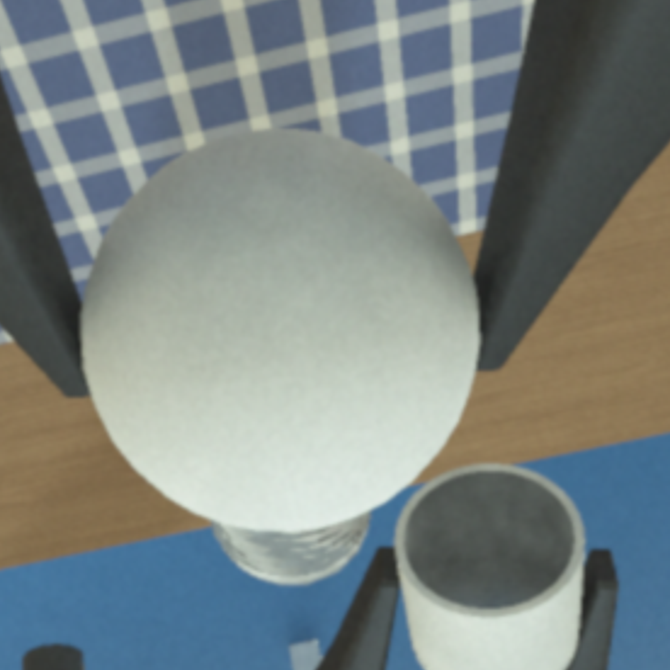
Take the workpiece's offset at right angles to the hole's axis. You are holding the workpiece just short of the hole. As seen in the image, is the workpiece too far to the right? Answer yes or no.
No

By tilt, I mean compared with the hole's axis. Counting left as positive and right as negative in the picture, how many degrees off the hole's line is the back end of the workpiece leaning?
-7°

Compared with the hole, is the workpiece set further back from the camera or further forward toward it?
Further back

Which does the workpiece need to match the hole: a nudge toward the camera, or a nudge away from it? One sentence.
It needs a nudge toward the camera.

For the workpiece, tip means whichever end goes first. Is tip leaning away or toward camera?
away
